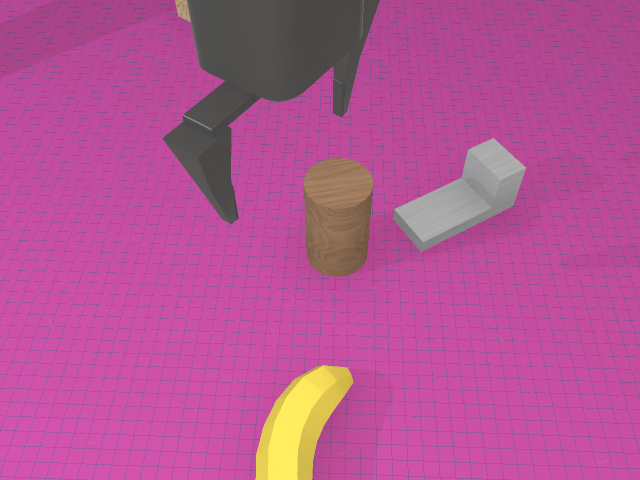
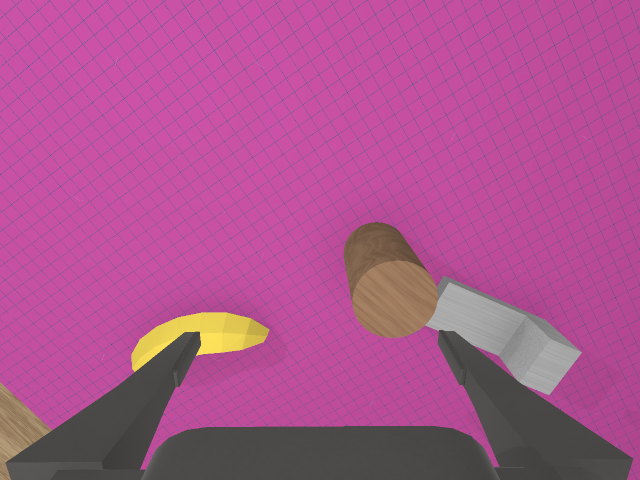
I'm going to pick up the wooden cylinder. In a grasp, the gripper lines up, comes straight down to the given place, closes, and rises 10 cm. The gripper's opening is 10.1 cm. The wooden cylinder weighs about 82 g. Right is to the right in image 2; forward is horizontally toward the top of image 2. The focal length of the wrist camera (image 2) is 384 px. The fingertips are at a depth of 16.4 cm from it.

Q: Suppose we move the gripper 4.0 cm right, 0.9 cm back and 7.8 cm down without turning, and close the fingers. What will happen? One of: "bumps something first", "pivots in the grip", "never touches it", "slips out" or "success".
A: success
